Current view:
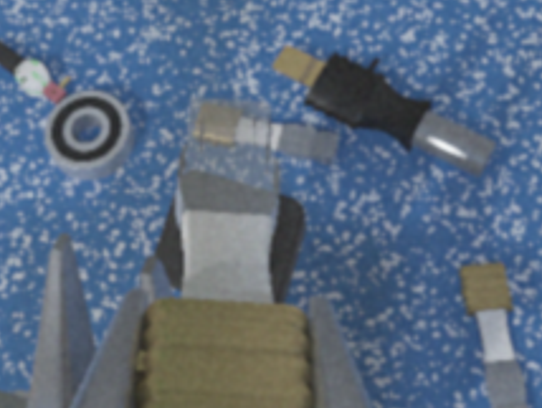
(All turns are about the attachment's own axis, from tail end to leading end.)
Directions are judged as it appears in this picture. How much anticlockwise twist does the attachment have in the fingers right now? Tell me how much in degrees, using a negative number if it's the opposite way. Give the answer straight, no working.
-2
